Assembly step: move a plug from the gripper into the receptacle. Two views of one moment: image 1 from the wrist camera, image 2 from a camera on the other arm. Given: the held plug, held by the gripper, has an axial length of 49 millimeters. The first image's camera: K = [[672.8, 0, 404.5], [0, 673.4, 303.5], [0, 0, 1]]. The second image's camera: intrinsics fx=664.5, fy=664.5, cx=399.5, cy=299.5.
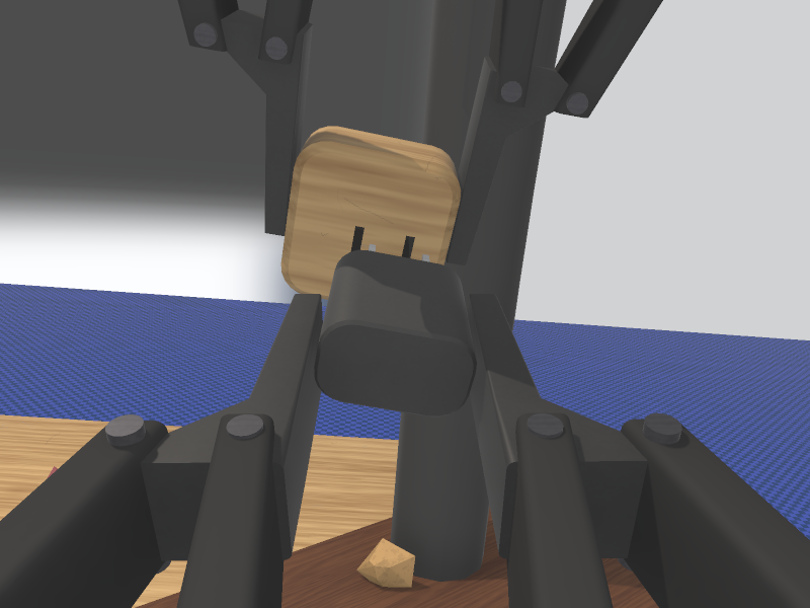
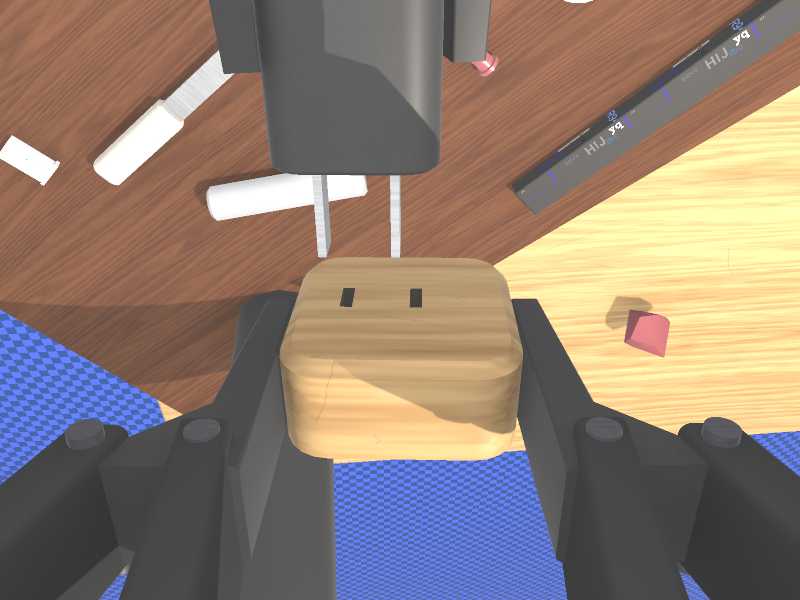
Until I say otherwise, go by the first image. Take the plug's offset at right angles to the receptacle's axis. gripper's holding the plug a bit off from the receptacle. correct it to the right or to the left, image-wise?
to the left
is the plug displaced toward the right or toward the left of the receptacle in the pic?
toward the right
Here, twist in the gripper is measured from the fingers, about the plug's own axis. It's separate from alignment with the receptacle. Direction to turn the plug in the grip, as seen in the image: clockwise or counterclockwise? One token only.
counterclockwise
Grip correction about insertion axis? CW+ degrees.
-11°
